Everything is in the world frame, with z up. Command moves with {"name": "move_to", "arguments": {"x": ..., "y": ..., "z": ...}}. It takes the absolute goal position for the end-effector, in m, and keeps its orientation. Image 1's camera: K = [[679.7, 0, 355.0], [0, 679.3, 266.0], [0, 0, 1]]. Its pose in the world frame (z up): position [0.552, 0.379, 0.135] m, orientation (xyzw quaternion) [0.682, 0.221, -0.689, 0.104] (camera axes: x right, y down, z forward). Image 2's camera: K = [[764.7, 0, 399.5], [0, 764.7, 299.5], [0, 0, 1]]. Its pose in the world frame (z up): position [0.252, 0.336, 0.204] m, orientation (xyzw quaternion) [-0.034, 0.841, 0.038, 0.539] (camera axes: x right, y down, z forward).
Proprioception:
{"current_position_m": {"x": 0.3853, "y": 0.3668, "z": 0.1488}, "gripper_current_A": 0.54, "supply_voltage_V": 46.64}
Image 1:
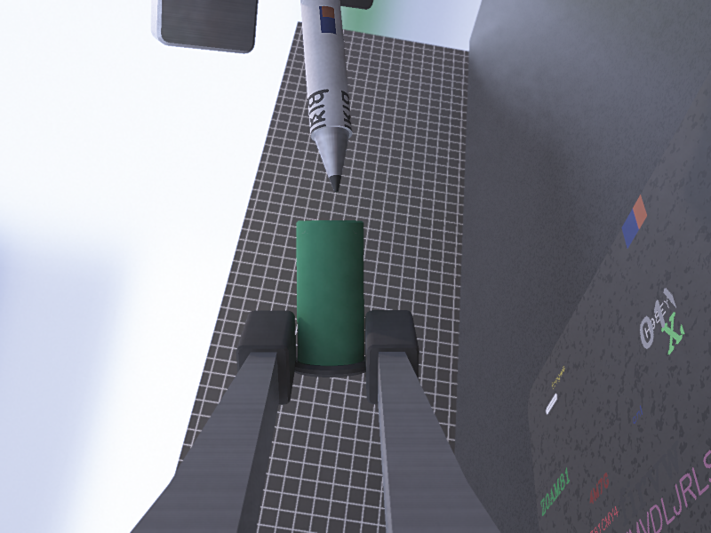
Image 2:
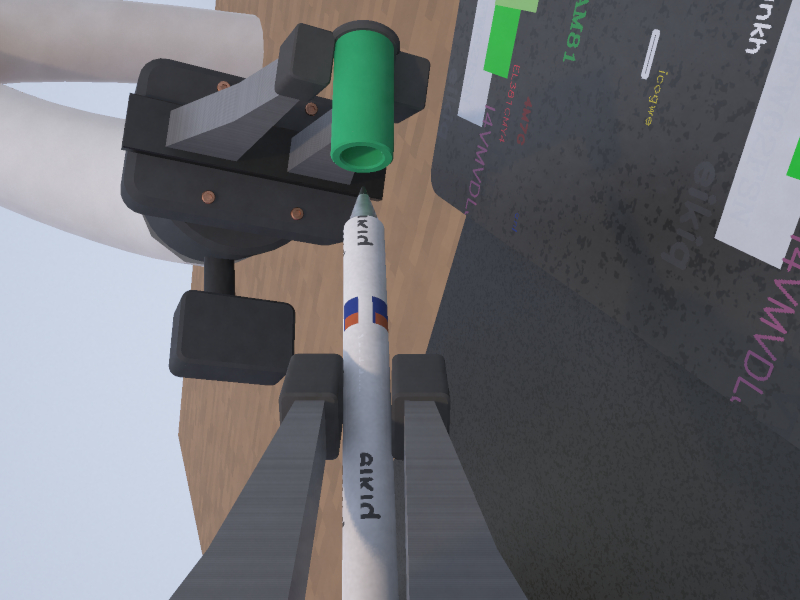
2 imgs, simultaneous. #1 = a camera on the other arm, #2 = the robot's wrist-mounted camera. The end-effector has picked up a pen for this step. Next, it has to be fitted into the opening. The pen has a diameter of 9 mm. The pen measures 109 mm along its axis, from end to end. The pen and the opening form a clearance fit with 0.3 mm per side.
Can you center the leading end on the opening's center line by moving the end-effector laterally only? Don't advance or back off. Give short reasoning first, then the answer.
Now at {"x": 0.3853, "y": 0.3668, "z": 0.1488}
Move by {"x": -0.0025, "y": -0.0014, "z": 0.0014}
x: 0.3853 - 0.0025 = 0.3828
y: 0.3668 - 0.0014 = 0.3654
z: 0.1488 + 0.0014 = 0.1502
Final answer: {"name": "move_to", "arguments": {"x": 0.3828, "y": 0.3654, "z": 0.1502}}

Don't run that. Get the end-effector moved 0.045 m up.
{"name": "move_to", "arguments": {"x": 0.3853, "y": 0.3668, "z": 0.1938}}
